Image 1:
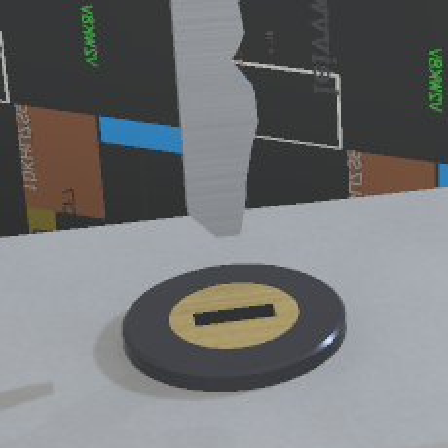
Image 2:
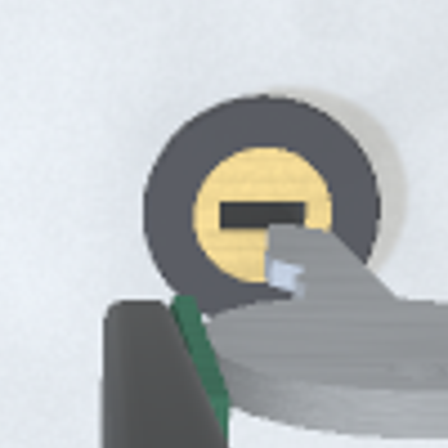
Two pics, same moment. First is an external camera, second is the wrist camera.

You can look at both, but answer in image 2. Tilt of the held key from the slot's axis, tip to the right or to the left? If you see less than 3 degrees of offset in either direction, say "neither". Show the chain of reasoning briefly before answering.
Tip at (281, 236)
50 mm back along its center line: (400, 374)
If it were straight, that would be at (400, 374)
The difference has a component of 0.0 px to the left
At about 13.95 px/mm, that's 0.0 / 13.95 = 0.0 mm
Its tail end leans asin(0.0 / 50) = 0° that way
=> neither
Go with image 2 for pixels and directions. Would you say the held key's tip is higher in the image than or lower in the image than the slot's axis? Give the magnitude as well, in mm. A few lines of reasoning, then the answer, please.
Tip at (281, 236), slot at (262, 215)
Gap along the axis ≈ 10.4 mm
Pushed straight in, it lands at (264, 216)
Its miss has a component of 0.9 px toward the bottom of the picture
Scale that way ≈ 9.58 px/mm
Offset = 0.9 / 9.58 = 0.1 mm
=> Lower, 0.1 mm
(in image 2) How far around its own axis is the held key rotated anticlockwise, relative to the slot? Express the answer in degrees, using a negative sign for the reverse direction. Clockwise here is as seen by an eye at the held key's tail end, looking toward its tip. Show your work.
Across its tip, its midline runs from (269, 236) to (294, 236)
Matched to the slot, that would run from (269, 236) to (294, 236)
So it's rolled about 0°
=> 0
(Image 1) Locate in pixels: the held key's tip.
(227, 231)
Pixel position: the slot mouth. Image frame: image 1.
(234, 315)
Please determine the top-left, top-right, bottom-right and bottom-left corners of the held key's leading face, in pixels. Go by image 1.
(214, 227), (236, 225), (239, 234), (216, 237)
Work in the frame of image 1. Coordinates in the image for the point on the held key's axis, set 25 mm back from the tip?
(212, 14)
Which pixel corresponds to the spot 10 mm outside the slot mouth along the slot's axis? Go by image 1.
(229, 234)
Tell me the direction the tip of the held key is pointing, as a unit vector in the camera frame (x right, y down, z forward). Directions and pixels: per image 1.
[-0.02, 0.90, 0.43]
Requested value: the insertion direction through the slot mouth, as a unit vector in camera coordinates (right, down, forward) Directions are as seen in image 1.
[-0.02, 0.90, 0.43]
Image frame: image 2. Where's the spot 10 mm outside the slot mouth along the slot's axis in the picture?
(279, 234)
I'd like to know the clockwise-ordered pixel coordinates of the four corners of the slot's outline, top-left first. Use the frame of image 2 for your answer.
(220, 200), (306, 200), (305, 229), (219, 229)
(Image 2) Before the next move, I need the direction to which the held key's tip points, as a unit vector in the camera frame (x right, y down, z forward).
[0.01, -0.20, 0.98]
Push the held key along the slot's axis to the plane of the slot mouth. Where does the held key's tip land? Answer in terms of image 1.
(232, 314)
